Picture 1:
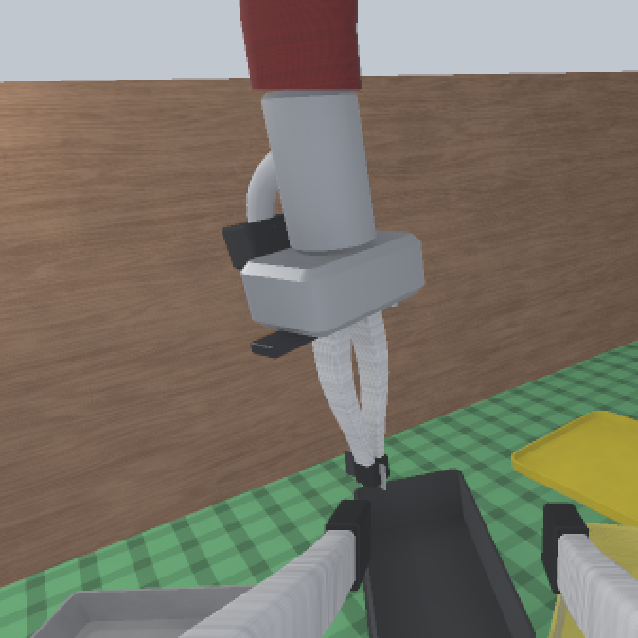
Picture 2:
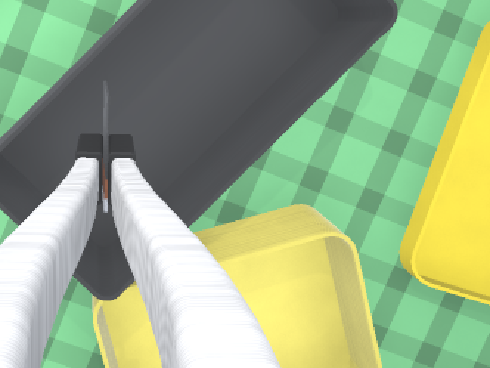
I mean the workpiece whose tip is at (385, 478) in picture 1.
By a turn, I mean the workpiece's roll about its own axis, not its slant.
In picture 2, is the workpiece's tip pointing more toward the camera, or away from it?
away
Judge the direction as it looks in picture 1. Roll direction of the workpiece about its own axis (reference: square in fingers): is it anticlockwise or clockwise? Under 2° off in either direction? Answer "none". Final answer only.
clockwise
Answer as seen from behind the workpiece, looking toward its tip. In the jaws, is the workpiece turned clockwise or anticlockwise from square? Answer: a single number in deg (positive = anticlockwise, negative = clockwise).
+3
